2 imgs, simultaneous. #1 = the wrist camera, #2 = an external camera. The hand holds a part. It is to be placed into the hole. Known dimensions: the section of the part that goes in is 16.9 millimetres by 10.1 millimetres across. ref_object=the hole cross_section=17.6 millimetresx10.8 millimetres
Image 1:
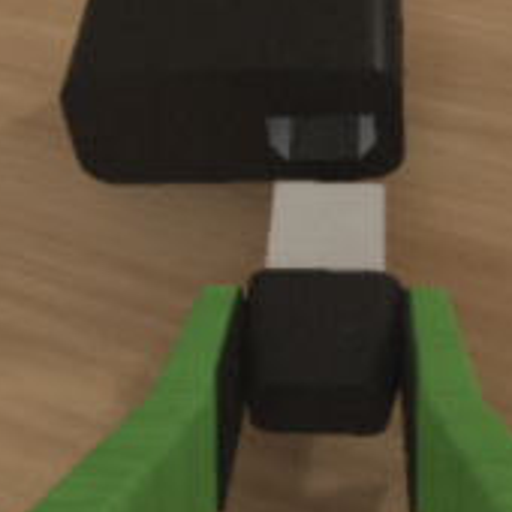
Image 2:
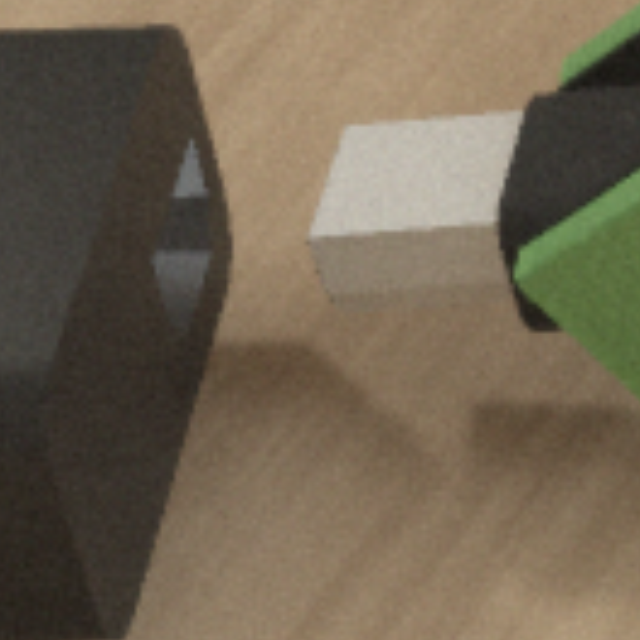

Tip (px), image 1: [330, 204]
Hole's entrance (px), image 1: [322, 138]
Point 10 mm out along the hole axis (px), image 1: [320, 187]
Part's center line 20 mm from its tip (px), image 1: [324, 315]
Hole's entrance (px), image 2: [185, 246]
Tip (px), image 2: [340, 228]
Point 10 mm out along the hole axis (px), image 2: [299, 243]
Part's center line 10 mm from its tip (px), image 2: [451, 219]
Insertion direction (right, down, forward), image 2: [-1.00, 0.02, 0.06]
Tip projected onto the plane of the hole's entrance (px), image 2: [189, 232]
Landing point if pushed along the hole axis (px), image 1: [332, 137]
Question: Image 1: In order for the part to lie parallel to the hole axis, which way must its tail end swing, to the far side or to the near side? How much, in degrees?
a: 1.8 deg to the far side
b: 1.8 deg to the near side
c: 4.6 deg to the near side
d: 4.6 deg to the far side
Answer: d
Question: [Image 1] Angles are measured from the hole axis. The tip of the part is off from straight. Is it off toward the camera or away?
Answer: away
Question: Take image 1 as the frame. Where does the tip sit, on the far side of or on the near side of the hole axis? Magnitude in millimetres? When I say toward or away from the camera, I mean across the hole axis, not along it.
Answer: 0.3 mm to the near side
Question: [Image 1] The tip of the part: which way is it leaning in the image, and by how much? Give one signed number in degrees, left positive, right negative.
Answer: -1.6°
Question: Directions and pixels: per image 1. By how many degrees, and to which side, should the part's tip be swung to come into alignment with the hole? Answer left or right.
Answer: 1.6 degrees, left
